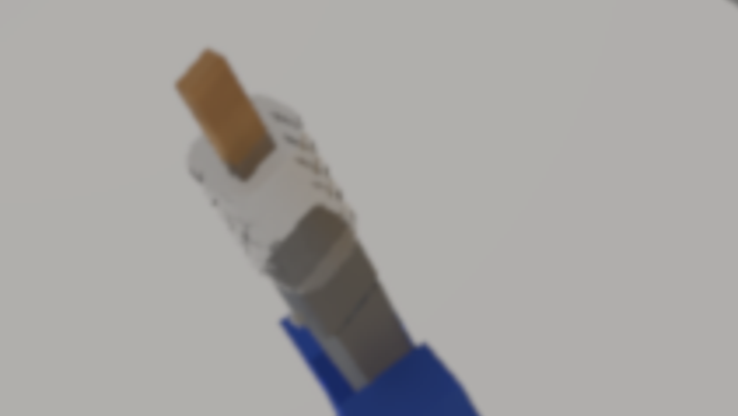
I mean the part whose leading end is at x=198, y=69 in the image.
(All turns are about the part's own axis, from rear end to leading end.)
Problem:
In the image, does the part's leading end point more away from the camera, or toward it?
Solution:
Toward

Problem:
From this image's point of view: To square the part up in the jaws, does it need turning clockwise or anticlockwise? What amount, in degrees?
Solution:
17° clockwise

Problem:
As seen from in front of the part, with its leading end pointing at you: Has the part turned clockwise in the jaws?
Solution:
No
